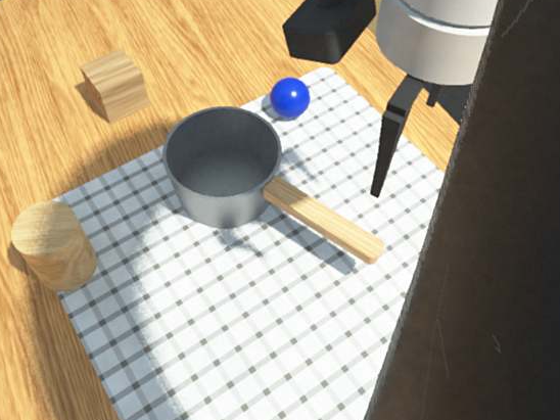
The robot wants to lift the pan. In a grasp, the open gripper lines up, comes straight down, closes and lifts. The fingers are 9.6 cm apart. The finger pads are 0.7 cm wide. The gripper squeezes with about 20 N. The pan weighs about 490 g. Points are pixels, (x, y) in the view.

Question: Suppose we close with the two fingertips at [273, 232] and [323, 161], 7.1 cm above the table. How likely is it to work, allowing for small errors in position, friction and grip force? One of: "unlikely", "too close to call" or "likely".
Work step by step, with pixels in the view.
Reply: Way in: clear.
Between the pads: nothing. They close 0.8 cm short of it.
Answer: unlikely
